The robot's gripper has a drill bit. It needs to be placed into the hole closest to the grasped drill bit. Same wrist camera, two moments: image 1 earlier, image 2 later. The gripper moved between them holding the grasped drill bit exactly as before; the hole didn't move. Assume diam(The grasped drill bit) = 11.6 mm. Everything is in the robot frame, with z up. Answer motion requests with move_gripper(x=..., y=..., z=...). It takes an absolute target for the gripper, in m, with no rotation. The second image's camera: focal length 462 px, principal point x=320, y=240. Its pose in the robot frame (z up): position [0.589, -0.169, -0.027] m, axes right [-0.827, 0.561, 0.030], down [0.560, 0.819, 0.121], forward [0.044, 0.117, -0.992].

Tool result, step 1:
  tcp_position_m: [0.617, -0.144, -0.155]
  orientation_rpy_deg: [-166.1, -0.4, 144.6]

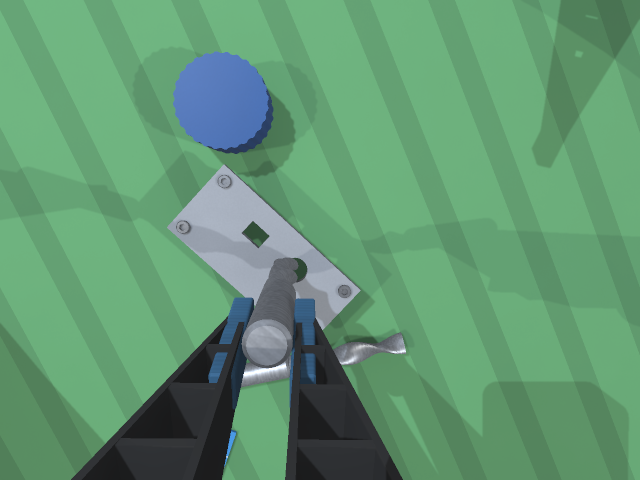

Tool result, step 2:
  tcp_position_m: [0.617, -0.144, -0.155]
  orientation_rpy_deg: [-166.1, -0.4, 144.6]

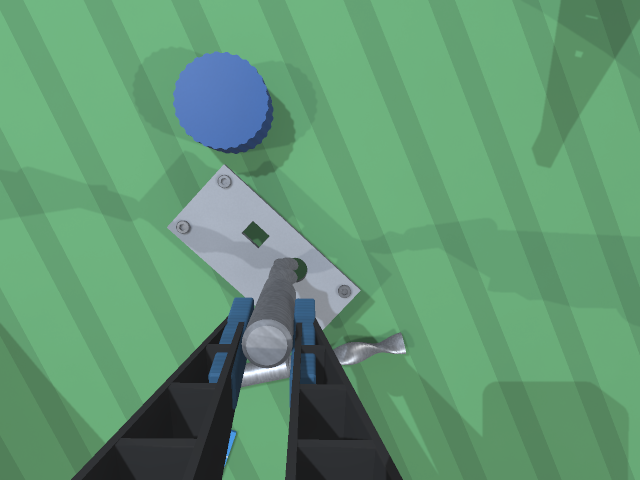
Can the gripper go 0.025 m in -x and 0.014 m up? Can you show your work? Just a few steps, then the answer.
Now at [0.617, -0.144, -0.155]
Move by [-0.025, 0.000, 0.014]
x: 0.617 - 0.025 = 0.592
y: -0.144 + 0.000 = -0.144
z: -0.155 + 0.014 = -0.141
Answer: move_gripper(x=0.592, y=-0.144, z=-0.141)
